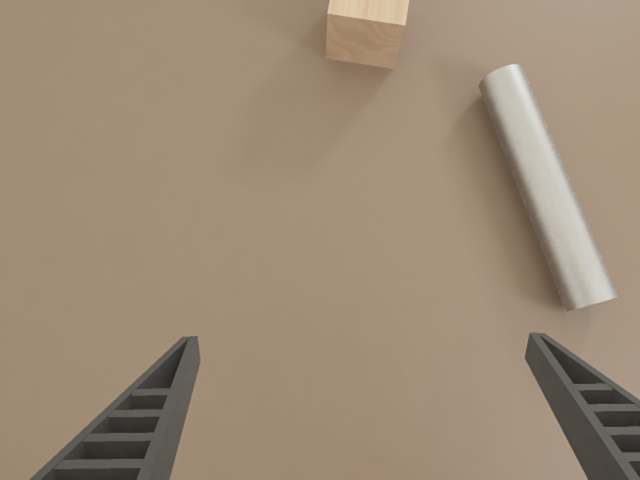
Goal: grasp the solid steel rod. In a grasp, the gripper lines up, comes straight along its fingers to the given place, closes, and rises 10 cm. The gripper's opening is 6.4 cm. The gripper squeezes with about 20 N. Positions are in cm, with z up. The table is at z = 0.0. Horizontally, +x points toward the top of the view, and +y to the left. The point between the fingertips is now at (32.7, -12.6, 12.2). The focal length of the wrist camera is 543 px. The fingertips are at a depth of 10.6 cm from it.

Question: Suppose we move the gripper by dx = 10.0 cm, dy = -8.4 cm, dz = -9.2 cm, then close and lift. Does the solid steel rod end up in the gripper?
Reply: No

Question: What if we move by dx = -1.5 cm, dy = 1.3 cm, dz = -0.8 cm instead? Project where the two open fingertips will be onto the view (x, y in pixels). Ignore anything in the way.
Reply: (140, 424) and (456, 420)

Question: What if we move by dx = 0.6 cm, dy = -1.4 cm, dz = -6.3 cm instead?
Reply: (287, 339) and (492, 337)
